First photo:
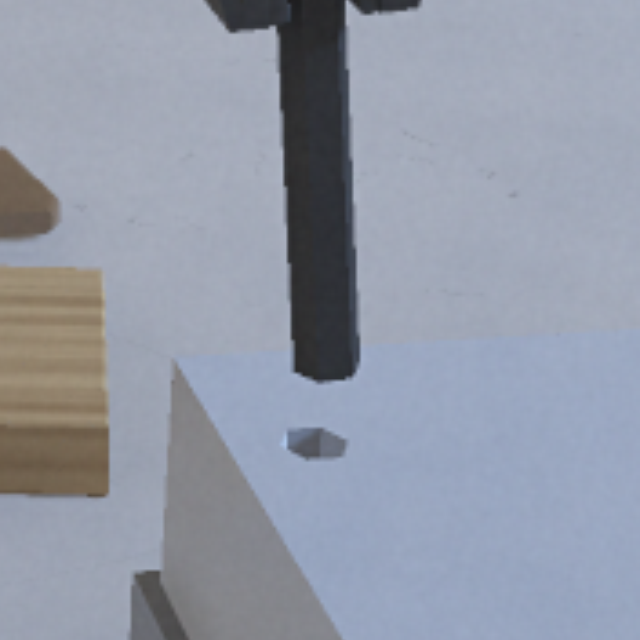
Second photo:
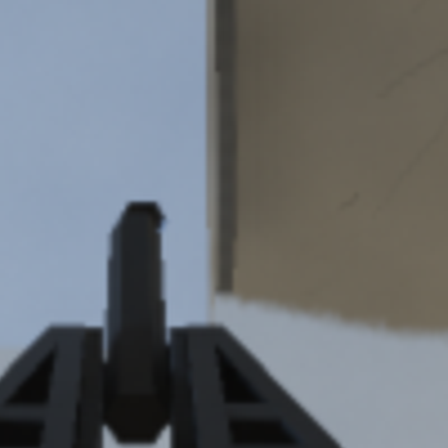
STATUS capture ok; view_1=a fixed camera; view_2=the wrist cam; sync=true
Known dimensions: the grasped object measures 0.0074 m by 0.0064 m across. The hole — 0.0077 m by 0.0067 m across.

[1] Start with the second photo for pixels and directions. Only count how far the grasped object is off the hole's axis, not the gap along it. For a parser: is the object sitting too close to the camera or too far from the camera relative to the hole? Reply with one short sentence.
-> It is too close to the camera.
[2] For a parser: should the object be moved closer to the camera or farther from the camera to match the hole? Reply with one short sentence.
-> It should be moved farther from the camera.
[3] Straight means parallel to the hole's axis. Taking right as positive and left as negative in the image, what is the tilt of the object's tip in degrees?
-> -6.1°
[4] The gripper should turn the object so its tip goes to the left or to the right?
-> So the tip goes to the right.
